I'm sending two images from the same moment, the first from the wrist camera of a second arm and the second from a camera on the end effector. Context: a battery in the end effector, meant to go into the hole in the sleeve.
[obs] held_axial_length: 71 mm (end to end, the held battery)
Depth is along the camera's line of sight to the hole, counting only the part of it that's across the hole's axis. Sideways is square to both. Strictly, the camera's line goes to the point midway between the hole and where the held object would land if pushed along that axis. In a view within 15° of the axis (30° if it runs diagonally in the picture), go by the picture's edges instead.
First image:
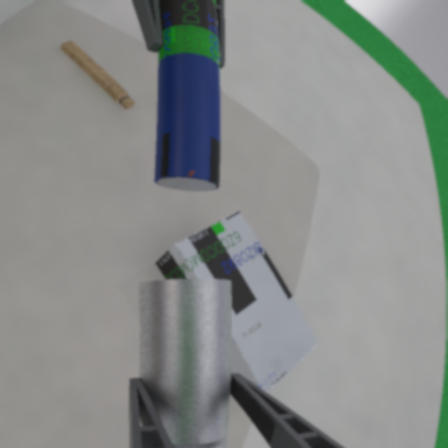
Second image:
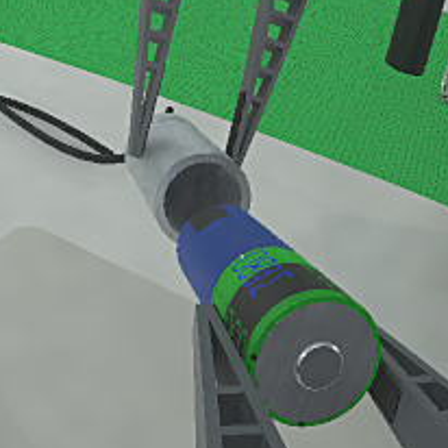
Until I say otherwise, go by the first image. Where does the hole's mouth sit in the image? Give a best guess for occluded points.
x=184, y=282
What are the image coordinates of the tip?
x=186, y=184
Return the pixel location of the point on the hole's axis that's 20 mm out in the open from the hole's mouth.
x=182, y=216
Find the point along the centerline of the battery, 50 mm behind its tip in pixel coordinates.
x=188, y=46
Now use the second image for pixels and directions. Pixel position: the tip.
x=219, y=247
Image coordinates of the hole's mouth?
x=203, y=201
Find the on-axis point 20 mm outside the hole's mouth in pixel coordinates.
x=222, y=226
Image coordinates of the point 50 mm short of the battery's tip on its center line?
x=279, y=318
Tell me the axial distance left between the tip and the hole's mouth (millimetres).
30.8 mm
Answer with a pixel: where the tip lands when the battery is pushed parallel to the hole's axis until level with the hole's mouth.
x=190, y=206
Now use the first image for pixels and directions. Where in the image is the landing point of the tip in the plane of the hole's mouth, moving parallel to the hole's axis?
x=192, y=283
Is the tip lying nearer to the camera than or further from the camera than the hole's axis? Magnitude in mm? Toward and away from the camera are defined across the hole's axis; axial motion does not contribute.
Further, 3.1 mm
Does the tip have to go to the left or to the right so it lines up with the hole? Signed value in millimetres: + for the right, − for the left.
-2.2
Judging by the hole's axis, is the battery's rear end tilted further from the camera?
No
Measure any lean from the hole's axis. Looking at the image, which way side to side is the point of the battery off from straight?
Left
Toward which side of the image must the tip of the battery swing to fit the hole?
Right
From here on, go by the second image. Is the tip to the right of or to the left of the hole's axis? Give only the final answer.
Left
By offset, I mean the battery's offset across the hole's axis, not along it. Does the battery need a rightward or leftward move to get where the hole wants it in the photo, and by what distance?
Rightward, 3.6 mm
